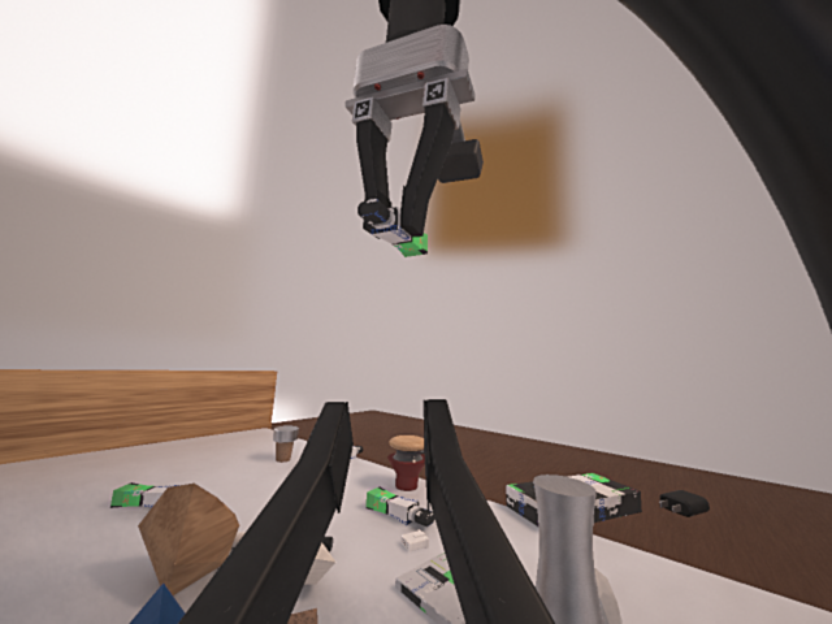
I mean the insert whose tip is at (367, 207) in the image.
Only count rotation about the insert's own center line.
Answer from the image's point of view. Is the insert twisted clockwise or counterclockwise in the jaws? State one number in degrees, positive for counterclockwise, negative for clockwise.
+6
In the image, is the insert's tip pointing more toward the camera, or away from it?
Toward
